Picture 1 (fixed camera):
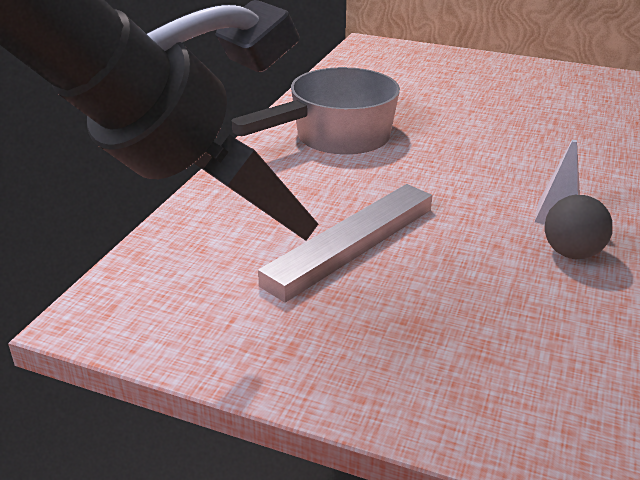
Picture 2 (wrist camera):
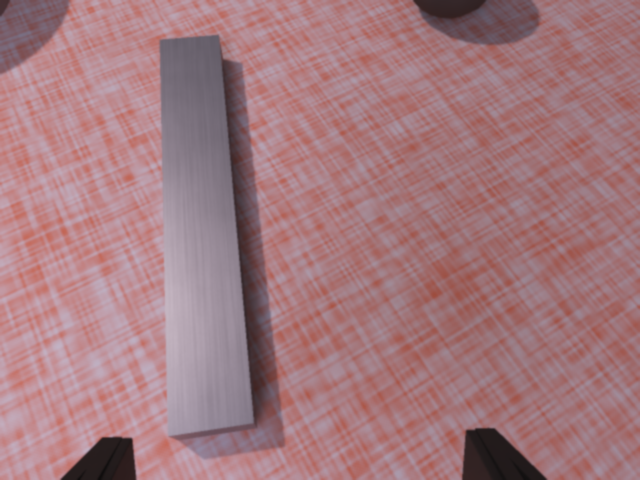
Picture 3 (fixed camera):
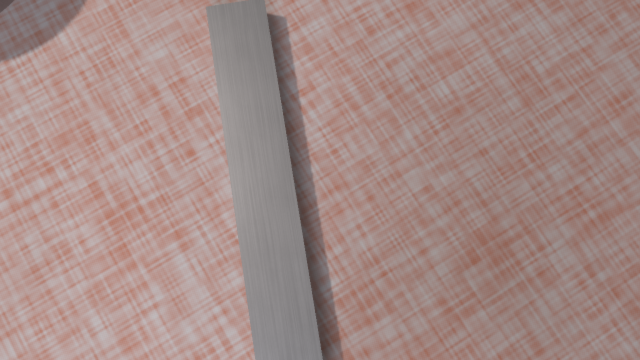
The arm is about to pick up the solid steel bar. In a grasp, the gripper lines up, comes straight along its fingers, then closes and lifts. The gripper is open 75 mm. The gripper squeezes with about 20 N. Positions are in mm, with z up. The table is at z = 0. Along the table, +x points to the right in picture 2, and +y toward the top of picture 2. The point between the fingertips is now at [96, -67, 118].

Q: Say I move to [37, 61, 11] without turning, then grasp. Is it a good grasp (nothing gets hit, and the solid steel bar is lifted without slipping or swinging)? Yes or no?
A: Yes

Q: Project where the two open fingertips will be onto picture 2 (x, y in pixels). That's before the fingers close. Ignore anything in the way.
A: [119, 206] and [264, 205]
